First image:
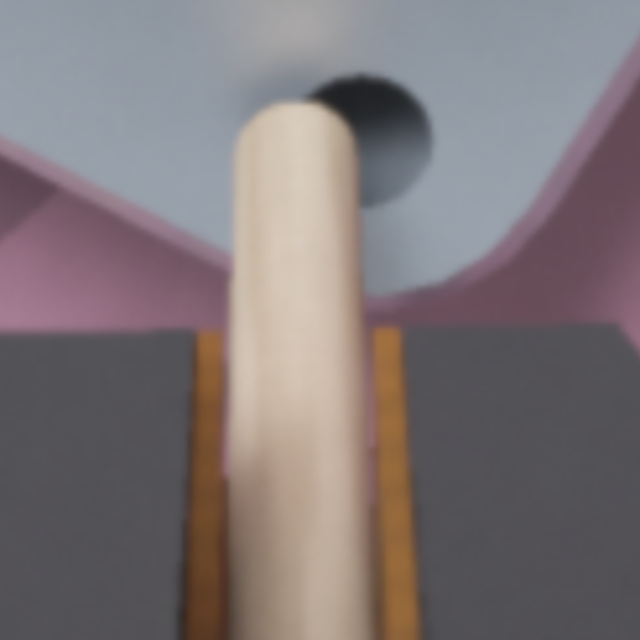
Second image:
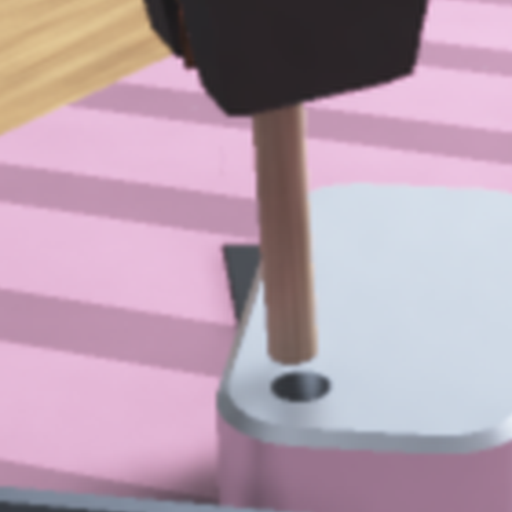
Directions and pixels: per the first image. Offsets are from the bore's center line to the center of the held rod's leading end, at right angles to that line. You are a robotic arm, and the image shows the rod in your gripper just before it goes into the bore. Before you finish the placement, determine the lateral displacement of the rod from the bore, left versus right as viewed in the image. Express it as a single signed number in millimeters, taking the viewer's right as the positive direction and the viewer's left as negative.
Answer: -3 mm

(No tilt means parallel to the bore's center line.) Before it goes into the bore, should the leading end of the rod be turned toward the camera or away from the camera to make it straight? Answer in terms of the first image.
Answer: away

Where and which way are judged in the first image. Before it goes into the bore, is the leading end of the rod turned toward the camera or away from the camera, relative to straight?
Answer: toward

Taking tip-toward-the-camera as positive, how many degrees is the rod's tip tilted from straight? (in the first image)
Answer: 3 degrees
